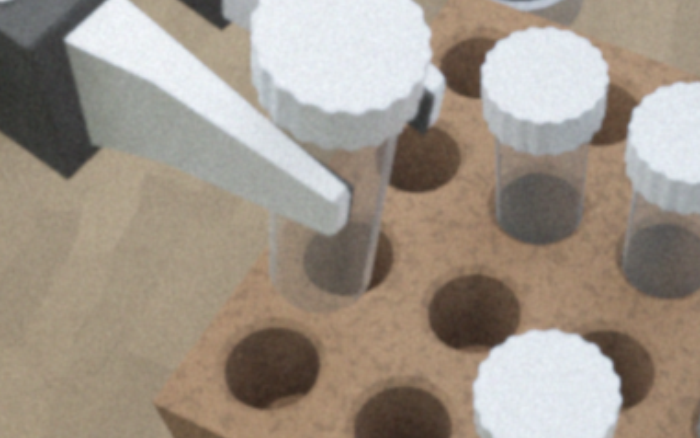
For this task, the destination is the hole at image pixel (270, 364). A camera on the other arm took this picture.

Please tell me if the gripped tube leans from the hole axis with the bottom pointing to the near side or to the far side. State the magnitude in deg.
far side, 11°

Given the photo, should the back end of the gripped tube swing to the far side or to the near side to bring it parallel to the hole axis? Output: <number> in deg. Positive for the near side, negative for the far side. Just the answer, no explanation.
-11
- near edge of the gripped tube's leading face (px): (331, 310)
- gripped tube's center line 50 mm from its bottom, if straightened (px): (272, 82)
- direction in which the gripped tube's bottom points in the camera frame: [-0.20, 0.31, 0.93]
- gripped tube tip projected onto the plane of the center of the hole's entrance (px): (334, 327)

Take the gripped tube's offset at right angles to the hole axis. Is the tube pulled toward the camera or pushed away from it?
pushed

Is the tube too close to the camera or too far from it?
Too far
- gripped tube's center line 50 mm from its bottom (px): (334, 122)

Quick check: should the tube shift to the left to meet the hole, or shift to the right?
It should shift to the left.

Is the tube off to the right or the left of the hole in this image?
The right

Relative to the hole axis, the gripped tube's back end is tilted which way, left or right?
right

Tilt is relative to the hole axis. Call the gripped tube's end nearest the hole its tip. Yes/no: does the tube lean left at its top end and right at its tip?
no
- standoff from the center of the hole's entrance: 21 mm
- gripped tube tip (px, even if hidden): (320, 270)
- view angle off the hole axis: 32°
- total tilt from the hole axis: 14°
